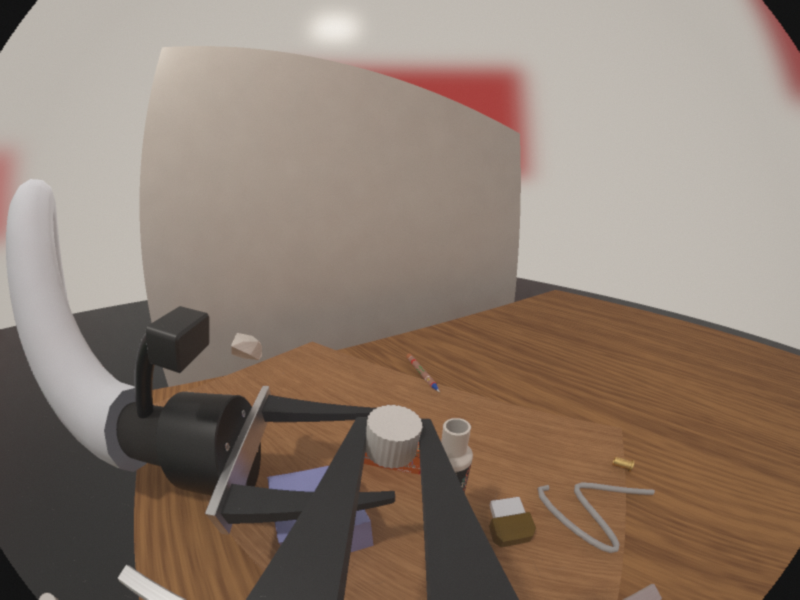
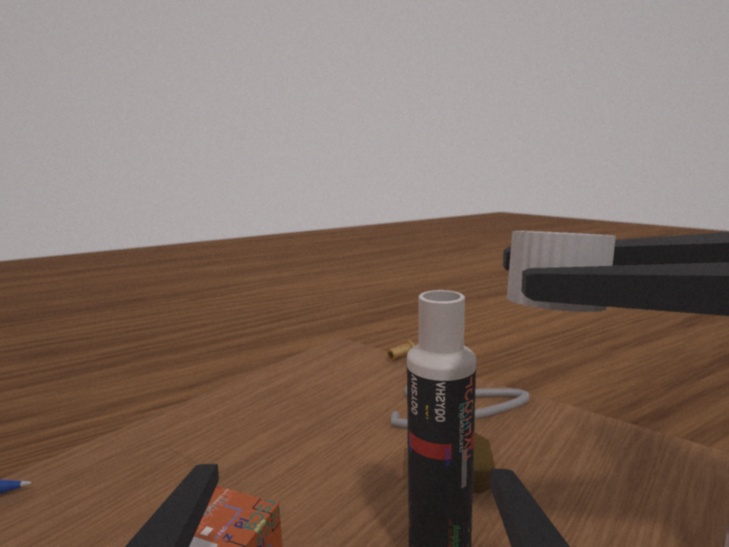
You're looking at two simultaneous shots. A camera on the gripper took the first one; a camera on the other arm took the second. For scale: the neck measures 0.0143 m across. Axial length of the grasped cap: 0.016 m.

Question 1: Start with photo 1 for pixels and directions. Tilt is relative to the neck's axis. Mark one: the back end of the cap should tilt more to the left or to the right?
left
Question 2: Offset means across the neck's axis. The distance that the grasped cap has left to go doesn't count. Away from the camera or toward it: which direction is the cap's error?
Toward the camera.
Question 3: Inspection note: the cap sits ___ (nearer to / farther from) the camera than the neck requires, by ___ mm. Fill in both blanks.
Nearer to, 29 mm
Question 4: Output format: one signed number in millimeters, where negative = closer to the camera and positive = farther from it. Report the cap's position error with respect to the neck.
-29
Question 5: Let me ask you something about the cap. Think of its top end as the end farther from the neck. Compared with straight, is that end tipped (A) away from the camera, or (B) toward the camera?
B
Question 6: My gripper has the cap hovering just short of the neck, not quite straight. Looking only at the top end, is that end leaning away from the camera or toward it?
Toward the camera.
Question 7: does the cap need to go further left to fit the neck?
no
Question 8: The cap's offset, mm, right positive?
-30 mm
